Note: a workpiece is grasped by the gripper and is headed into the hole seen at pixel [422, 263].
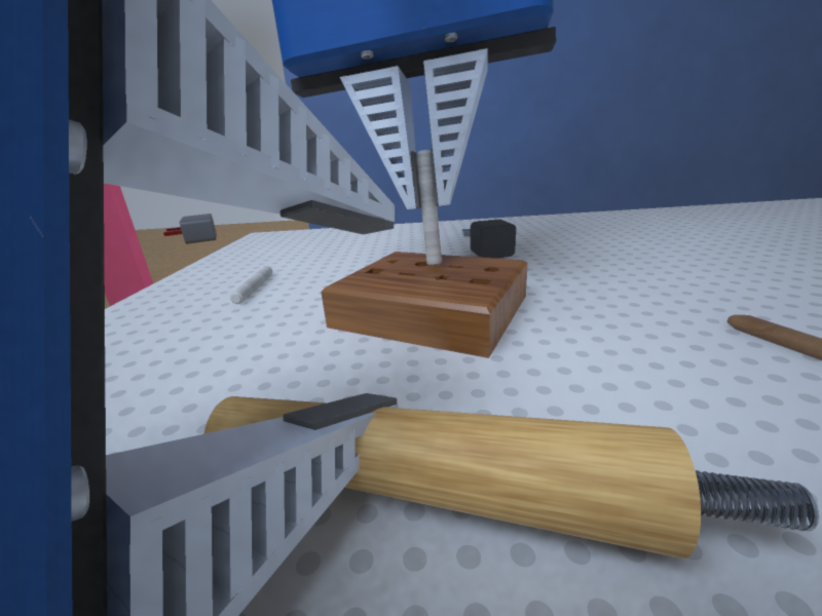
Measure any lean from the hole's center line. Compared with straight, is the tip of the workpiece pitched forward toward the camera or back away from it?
The tip is pitched forward toward the camera.
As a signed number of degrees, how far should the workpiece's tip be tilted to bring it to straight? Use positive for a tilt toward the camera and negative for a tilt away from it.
-7.2°
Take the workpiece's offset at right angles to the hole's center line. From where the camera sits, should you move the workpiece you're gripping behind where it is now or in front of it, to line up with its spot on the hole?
Behind
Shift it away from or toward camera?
Away
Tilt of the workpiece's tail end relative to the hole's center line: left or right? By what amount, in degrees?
3.1° left
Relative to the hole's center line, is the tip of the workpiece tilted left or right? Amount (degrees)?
3.1° right
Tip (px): (434, 265)
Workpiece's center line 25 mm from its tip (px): (429, 214)
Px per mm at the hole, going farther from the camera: 0.5
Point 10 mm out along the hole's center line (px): (422, 244)
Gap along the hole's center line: 0.5 mm
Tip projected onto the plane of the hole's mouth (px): (434, 266)
